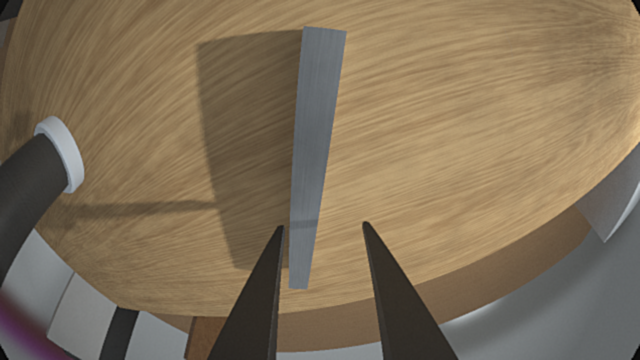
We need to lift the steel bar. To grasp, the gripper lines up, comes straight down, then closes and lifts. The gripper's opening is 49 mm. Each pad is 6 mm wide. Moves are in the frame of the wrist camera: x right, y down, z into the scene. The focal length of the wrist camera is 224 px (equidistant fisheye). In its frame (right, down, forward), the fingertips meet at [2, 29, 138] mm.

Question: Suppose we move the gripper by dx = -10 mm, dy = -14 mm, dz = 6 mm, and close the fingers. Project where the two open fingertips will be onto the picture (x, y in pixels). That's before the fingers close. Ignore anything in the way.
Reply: [270, 204] and [345, 201]

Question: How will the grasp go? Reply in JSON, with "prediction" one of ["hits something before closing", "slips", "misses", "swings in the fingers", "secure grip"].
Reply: {"prediction": "secure grip"}

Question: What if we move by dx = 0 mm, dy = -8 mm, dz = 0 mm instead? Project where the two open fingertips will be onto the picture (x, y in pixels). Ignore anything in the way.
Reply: [284, 215] and [362, 212]
